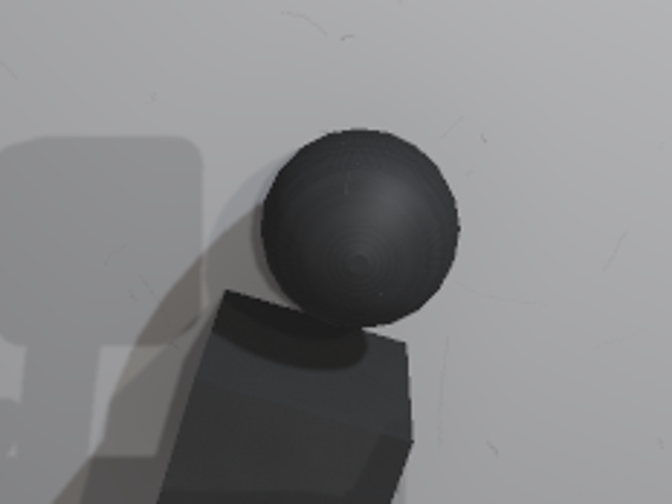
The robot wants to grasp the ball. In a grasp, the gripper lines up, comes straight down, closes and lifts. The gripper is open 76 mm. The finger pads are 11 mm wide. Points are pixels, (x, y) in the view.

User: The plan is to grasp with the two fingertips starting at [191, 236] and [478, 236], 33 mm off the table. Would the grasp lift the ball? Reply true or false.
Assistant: true
